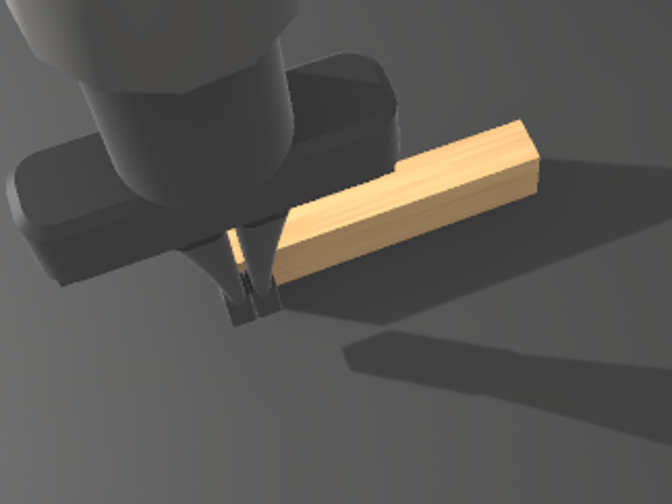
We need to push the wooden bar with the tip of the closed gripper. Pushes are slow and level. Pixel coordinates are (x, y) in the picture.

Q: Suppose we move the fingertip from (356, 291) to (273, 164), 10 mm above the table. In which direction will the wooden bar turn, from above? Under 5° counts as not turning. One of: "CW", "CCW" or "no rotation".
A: CW

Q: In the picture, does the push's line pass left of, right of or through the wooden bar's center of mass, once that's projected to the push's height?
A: Left of it
